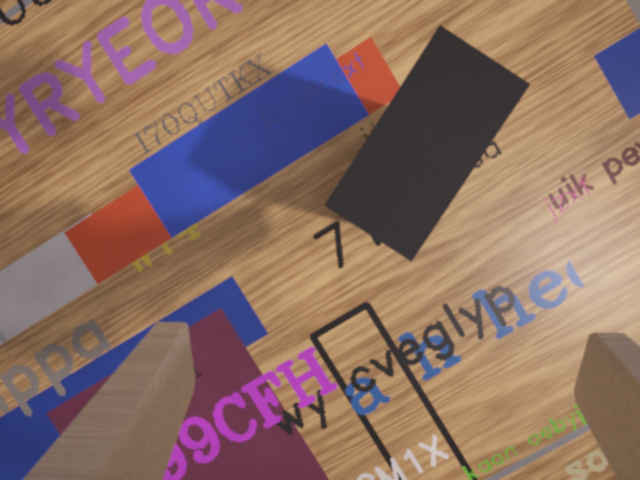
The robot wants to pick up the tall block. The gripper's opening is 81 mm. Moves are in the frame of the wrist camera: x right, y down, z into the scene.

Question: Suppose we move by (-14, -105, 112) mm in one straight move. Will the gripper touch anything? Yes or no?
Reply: Yes

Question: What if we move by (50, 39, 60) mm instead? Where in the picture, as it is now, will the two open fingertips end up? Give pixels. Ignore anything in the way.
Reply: (389, 430) and (638, 437)
